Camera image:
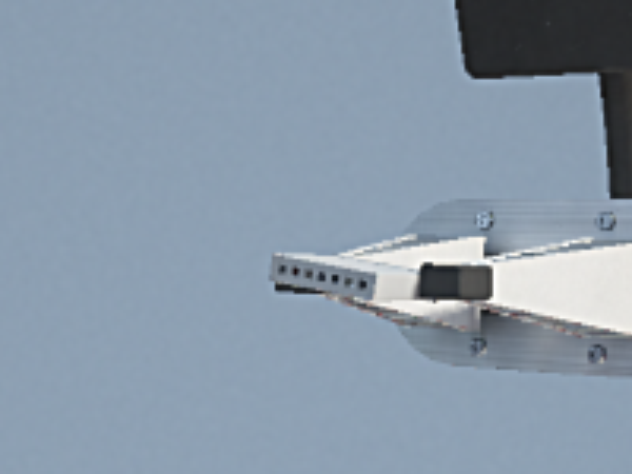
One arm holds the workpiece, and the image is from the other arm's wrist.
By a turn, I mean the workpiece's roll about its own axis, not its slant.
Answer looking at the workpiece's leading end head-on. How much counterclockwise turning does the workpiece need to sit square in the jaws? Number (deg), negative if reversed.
8
